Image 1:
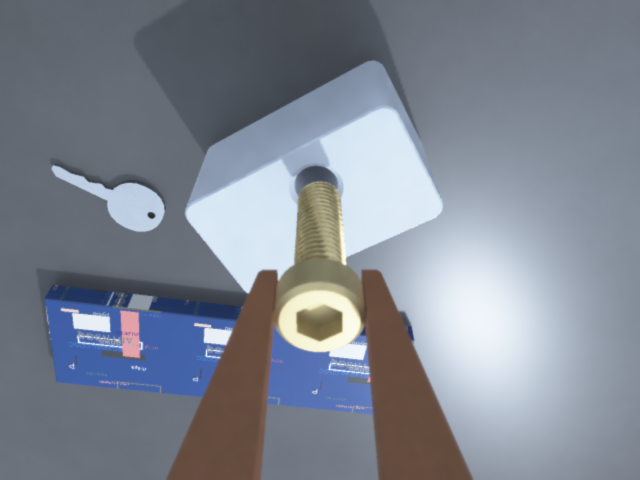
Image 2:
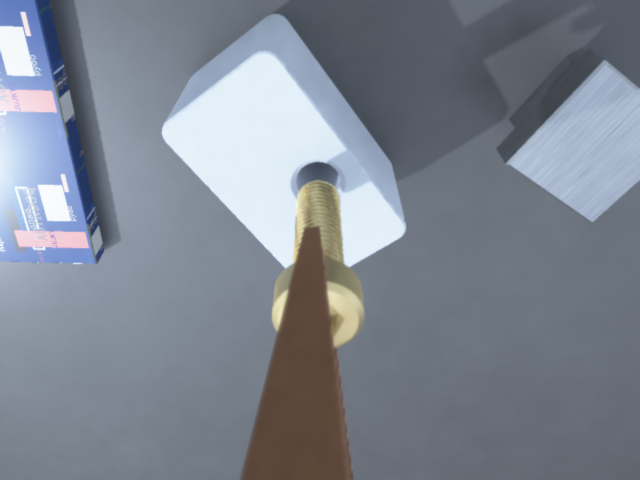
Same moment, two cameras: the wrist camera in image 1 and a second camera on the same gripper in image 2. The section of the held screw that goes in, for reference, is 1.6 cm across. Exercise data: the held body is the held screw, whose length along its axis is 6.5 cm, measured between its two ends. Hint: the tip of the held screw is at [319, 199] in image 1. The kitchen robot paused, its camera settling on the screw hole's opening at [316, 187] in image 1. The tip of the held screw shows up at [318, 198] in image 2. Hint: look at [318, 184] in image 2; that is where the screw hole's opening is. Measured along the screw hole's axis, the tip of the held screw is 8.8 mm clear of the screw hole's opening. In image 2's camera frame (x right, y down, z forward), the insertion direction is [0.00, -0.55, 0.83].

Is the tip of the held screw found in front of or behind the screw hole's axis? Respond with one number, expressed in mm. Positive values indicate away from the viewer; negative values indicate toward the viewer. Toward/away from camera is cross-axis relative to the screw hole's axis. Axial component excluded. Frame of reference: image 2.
1.2
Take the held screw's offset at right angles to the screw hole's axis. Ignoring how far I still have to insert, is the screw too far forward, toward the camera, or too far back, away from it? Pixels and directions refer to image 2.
It's too far back.
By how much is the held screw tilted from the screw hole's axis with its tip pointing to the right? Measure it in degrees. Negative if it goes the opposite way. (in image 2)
0
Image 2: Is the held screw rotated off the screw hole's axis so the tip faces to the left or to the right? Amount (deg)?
0°
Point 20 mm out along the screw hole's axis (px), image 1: [315, 216]
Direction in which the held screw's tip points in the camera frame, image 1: [0.00, -0.55, 0.83]
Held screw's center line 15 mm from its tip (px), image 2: [318, 221]
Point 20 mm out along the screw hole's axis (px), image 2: [318, 212]
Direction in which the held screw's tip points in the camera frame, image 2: [0.00, -0.55, 0.83]
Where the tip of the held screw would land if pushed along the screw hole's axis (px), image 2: [318, 187]
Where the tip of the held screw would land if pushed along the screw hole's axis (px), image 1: [319, 187]
